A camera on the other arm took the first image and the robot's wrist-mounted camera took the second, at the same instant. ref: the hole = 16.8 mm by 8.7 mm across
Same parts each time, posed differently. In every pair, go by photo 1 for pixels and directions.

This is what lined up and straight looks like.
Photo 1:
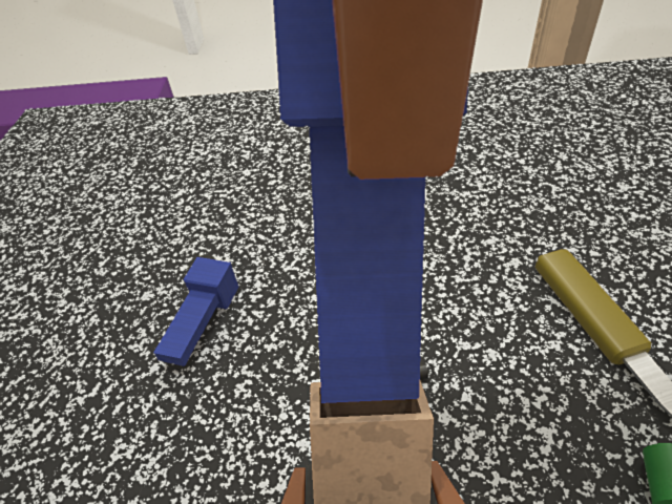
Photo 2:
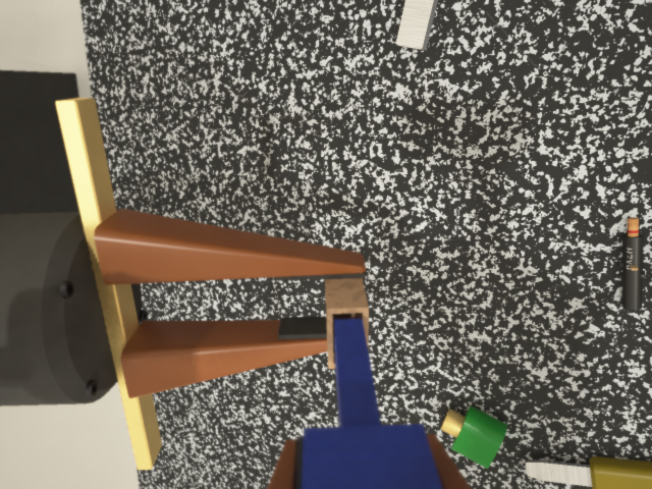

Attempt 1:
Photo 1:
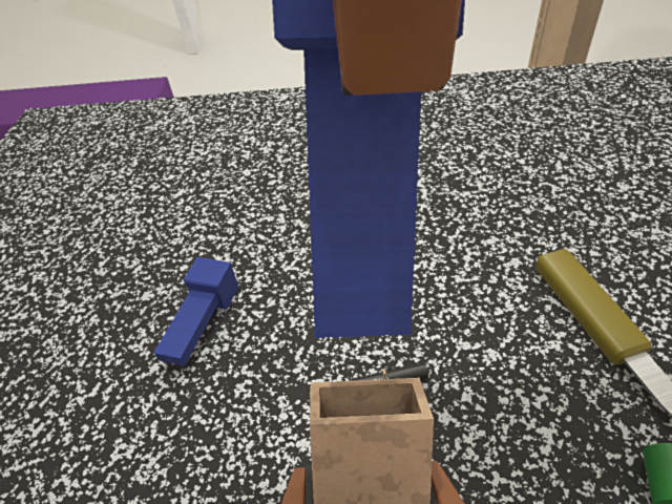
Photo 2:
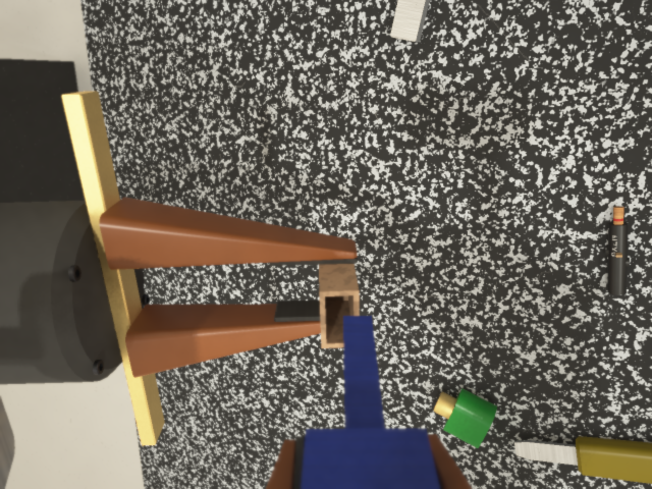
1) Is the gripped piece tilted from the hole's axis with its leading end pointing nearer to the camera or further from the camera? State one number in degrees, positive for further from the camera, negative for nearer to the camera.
+3
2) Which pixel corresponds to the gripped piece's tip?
[361, 324]
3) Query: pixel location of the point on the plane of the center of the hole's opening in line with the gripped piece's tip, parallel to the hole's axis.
[361, 384]
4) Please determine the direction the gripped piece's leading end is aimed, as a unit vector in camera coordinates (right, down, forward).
[0.02, 0.93, 0.37]
